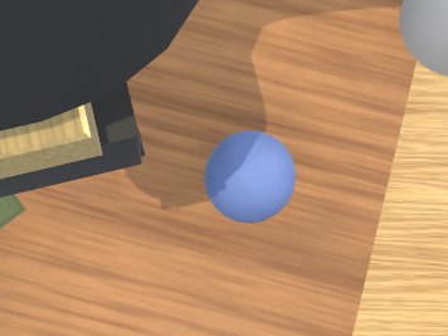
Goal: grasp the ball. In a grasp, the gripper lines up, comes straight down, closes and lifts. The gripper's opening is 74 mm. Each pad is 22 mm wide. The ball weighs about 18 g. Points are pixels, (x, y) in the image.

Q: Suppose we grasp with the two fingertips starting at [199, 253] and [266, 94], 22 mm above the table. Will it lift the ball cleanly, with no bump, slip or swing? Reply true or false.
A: true
